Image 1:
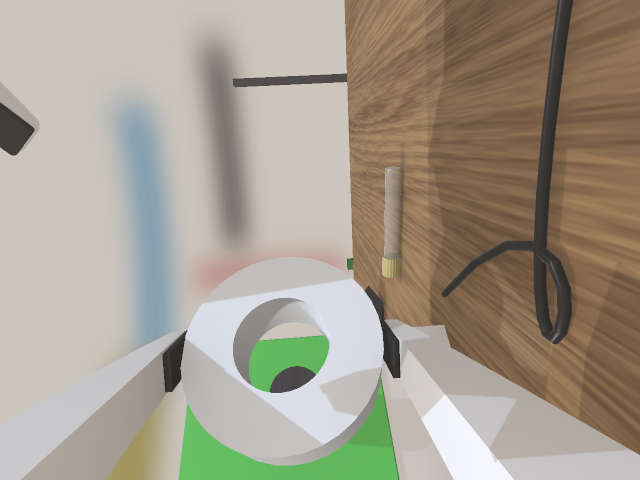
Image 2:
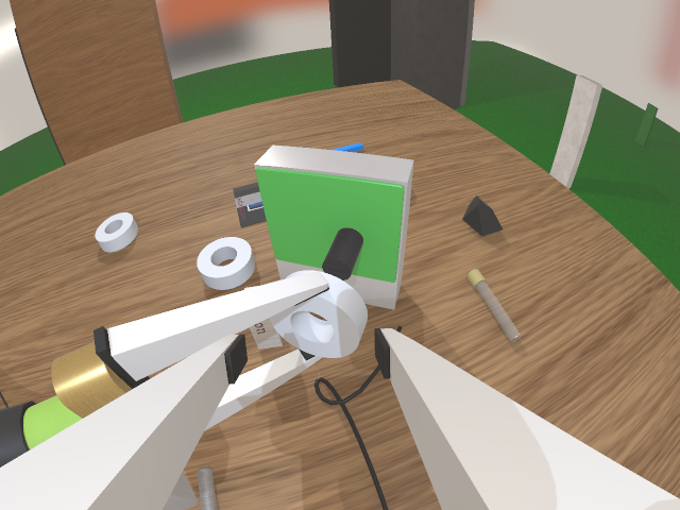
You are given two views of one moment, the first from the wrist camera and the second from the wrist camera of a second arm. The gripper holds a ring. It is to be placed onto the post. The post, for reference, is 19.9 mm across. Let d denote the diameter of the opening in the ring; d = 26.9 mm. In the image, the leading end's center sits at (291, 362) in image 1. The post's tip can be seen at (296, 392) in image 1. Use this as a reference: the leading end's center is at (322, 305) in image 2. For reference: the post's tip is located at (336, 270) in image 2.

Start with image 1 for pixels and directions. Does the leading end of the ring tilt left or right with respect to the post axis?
Right

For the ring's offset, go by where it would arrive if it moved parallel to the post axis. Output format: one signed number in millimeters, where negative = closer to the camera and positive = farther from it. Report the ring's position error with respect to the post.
1

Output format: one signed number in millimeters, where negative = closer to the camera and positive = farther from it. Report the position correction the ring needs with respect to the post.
-1
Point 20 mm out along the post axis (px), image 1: (293, 375)
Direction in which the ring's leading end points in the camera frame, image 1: [0.10, 0.58, 0.81]
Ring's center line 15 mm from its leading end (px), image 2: (313, 324)
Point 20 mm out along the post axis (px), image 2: (326, 293)
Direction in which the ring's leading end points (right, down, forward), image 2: [0.31, -0.60, 0.74]
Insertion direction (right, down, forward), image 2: [0.30, -0.68, 0.67]
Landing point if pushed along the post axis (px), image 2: (337, 270)
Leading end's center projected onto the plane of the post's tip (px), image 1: (296, 390)

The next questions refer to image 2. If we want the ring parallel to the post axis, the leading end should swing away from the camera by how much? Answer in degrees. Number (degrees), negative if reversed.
-5

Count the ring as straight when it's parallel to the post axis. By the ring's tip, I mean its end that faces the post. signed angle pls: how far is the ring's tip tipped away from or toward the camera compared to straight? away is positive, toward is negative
+5°
